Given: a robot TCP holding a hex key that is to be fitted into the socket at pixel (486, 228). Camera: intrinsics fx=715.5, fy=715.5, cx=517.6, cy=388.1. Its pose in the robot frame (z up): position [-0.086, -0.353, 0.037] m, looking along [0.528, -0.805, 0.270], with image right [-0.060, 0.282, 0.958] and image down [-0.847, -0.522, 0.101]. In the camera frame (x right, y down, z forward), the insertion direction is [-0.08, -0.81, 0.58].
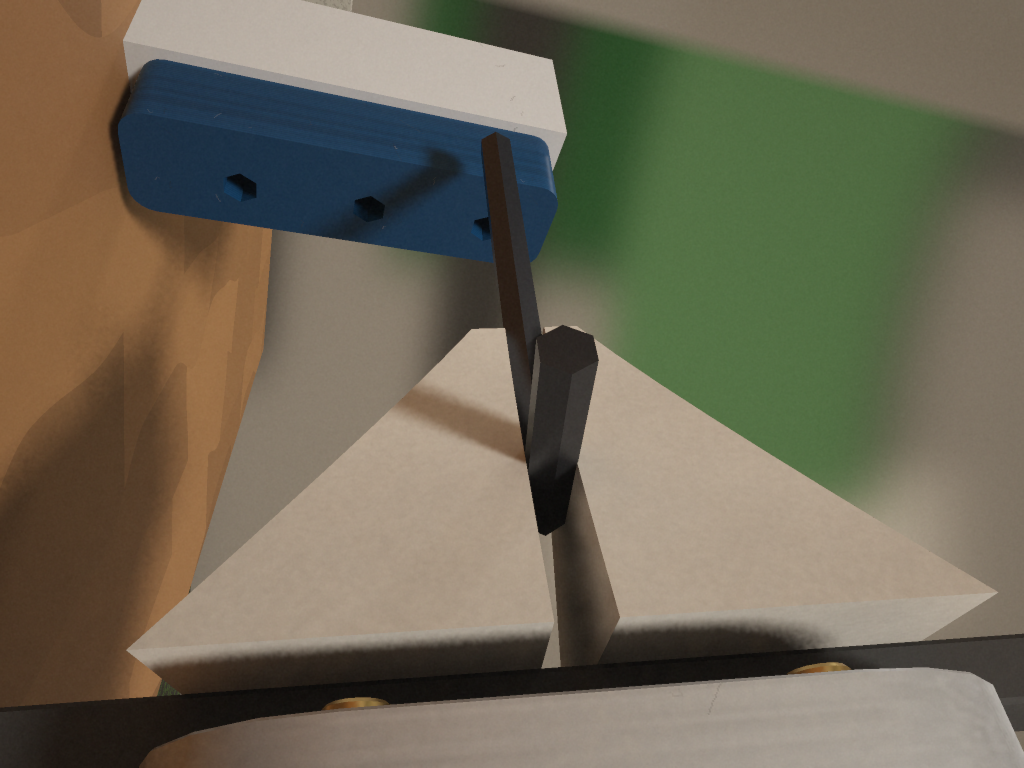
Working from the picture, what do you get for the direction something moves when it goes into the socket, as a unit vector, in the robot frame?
[1.00, -0.07, 0.00]

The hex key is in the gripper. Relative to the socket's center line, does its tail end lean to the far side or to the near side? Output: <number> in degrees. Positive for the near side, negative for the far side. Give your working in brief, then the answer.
If it were straight, the hex key would be seen about 35° from end-on
It's seen about 32° from end-on
Its tail end leans 35 - 32 = 3° to the near side, so its tip points to the far side
Answer: 3

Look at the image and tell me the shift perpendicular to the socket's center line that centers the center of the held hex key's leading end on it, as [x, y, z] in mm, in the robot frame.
[-1.5, -20.1, 3.7]

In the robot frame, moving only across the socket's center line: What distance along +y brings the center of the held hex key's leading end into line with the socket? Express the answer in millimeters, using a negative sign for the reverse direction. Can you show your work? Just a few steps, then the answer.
Move right ≈ -2.9 mm, along [0.02, 0.32, 0.95]
Move to the far side ≈ 20.3 mm, along [-0.07, -0.95, 0.32]
y: -2.9 × 0.32 + 20.3 × -0.95 = -20.2 mm
Answer: -20.2

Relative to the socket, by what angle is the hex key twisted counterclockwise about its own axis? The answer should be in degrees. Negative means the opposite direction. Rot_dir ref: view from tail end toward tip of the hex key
13

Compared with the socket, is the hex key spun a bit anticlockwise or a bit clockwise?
anticlockwise

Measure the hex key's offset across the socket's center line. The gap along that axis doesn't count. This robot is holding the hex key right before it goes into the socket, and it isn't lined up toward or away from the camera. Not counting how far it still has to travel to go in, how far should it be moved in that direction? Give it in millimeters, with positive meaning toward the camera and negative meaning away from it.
-20.3 mm

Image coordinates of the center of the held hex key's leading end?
(495, 145)

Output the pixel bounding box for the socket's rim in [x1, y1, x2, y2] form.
[471, 216, 501, 240]

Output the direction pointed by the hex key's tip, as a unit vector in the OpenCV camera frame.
[-0.10, -0.77, 0.63]

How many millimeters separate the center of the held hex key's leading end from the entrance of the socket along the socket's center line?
2.3 mm

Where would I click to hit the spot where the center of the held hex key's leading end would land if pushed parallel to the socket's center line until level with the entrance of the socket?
(494, 137)

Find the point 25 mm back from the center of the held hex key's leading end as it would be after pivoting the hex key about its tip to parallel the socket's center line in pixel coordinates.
(505, 246)
